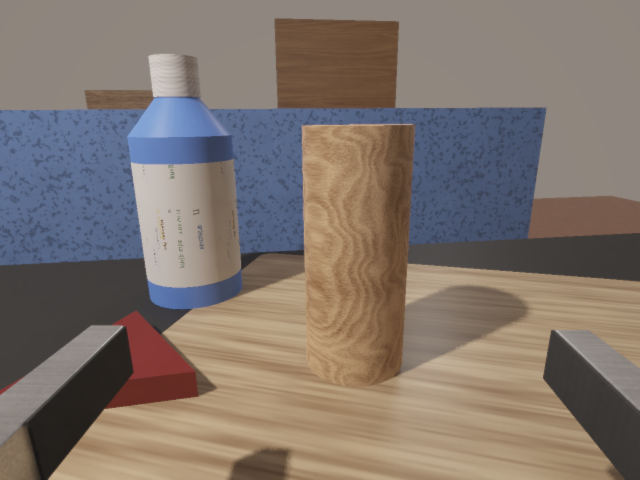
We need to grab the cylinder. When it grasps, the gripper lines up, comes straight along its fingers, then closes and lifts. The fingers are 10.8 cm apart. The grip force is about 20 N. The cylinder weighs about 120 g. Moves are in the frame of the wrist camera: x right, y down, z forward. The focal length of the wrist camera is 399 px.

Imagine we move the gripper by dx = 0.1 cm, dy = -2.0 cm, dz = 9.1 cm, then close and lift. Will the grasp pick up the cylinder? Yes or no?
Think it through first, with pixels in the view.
Open fingertips: [219, 258] and [441, 259]
Their height above the table: 4.9 cm
Way in: clear.
The fingers overlap it by 3.1 cm from their tips.
Width at the pads: 4.7 cm
Once gripped, the pads press on it head-on.
Weight: about 120 g
Center of mass: [355, 250]
The pads can hold that.
Answer: Yes
